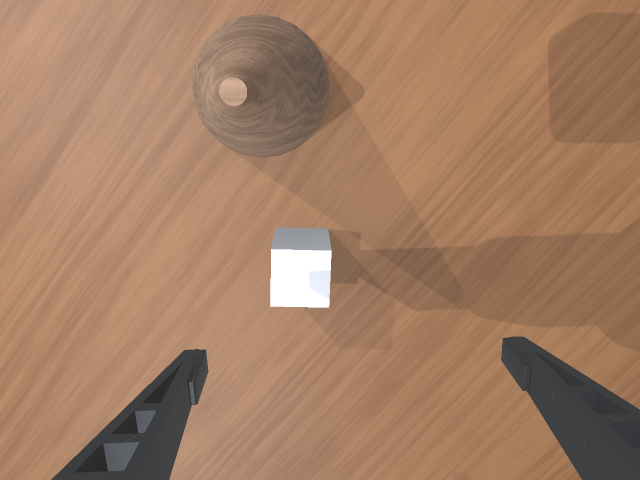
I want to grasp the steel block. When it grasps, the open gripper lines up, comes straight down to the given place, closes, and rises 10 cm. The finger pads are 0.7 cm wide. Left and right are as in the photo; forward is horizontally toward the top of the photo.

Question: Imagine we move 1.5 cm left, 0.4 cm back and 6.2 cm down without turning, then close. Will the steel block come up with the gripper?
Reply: No.

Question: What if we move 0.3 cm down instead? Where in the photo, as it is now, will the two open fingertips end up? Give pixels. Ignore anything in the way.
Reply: [209, 355] and [497, 343]

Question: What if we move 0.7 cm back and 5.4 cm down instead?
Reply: [236, 300] and [445, 292]
